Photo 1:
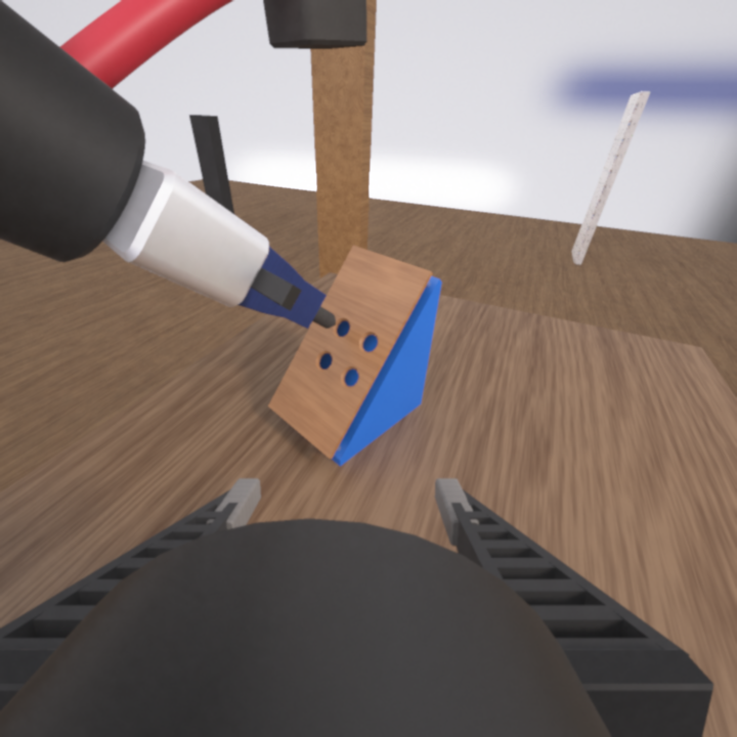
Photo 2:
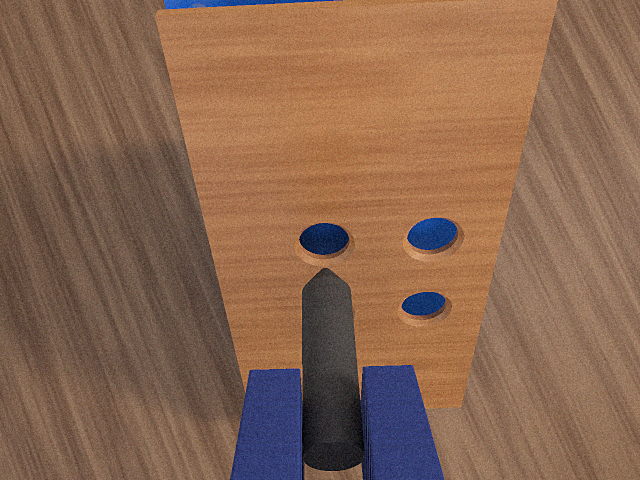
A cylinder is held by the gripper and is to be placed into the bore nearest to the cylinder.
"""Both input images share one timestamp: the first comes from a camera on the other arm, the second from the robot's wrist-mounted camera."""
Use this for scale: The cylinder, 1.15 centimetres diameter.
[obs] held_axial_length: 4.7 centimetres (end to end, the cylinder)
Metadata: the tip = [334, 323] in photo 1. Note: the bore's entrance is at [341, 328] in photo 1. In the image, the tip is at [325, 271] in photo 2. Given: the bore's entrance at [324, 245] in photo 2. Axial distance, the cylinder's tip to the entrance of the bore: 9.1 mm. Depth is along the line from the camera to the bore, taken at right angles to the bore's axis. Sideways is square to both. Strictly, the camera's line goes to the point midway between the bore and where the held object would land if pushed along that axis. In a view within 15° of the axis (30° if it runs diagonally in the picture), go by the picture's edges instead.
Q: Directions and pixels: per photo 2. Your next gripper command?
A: It's lined up and straight, so push it straight in.

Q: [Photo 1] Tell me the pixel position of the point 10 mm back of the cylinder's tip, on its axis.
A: [326, 319]

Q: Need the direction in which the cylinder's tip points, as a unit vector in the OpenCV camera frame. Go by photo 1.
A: [0.50, 0.22, 0.84]

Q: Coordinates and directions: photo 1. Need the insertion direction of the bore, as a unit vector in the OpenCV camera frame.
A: [0.50, 0.22, 0.84]

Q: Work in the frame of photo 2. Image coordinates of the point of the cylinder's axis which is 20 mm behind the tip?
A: [328, 338]

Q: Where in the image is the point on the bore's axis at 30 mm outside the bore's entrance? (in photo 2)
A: [328, 342]

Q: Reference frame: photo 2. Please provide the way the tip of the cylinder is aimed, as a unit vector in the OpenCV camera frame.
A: [-0.03, -0.69, 0.72]

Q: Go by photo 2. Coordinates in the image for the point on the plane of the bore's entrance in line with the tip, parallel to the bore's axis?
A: [324, 245]

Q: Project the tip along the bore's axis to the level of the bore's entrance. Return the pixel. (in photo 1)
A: [341, 327]
